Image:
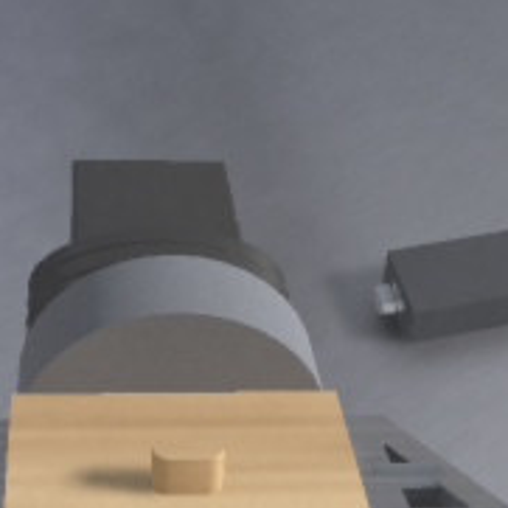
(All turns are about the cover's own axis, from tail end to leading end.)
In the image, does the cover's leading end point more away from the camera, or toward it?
Away
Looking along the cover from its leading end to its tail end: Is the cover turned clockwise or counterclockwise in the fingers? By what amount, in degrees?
0°
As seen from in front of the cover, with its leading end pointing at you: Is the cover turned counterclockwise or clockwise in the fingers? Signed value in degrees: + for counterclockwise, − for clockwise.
0
